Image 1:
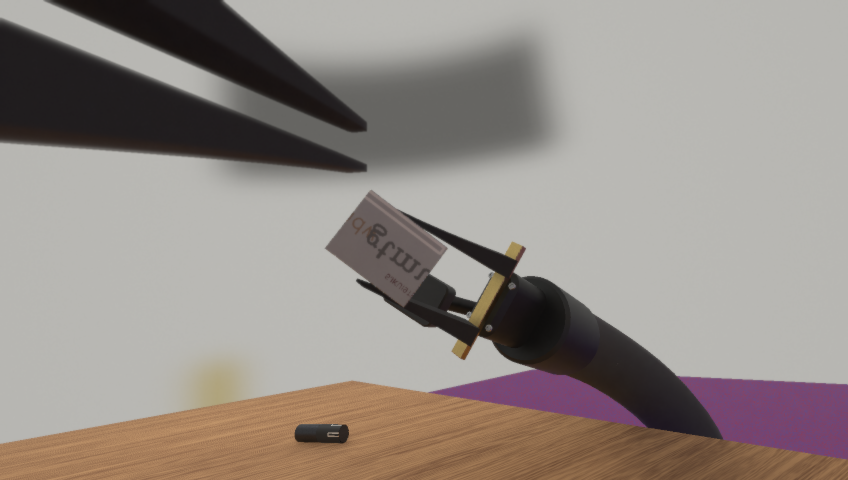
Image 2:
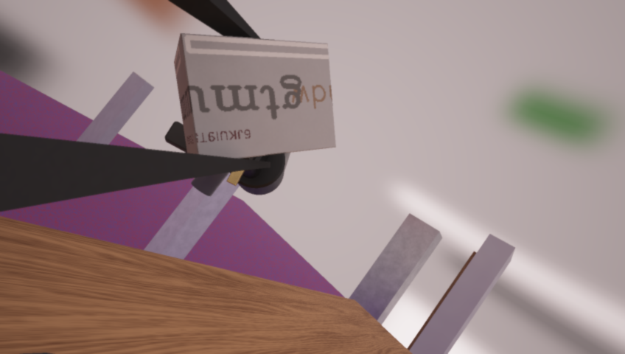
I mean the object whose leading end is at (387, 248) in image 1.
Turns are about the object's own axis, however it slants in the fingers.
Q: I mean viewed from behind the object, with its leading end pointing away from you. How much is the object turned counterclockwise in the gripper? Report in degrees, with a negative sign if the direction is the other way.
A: 8.2

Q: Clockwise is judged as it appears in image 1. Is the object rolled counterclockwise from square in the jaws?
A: no

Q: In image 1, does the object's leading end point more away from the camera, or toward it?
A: toward

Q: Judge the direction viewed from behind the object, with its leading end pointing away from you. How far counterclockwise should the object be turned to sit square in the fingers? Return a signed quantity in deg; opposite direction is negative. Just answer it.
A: -8.2
